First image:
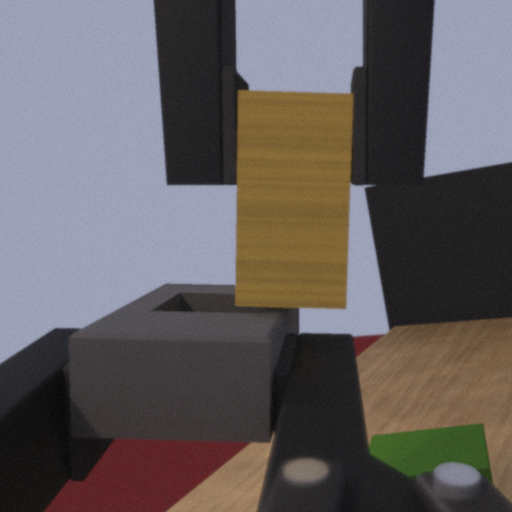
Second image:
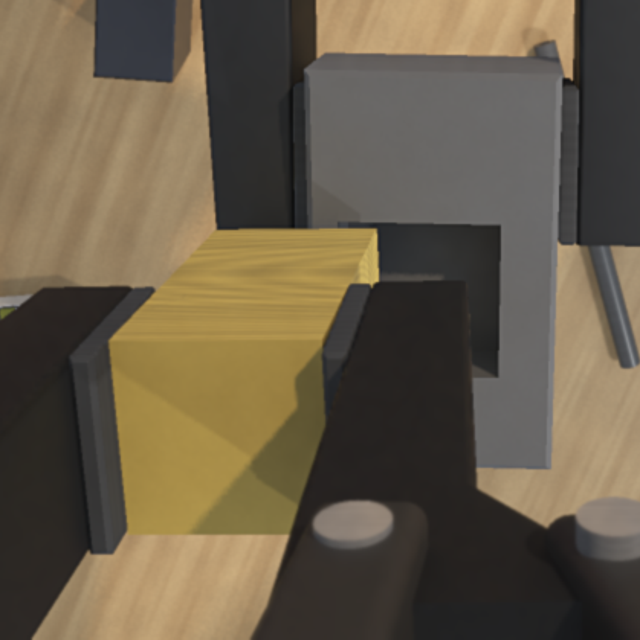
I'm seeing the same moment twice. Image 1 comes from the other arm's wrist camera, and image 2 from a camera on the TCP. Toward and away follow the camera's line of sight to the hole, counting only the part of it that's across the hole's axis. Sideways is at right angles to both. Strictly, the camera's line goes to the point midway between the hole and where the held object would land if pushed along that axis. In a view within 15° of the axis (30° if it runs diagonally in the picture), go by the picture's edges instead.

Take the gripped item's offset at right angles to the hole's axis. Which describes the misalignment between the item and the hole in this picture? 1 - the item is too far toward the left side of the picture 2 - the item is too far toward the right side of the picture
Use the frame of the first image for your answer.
2
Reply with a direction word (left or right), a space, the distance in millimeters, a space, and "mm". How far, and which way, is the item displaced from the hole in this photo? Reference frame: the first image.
right 14 mm
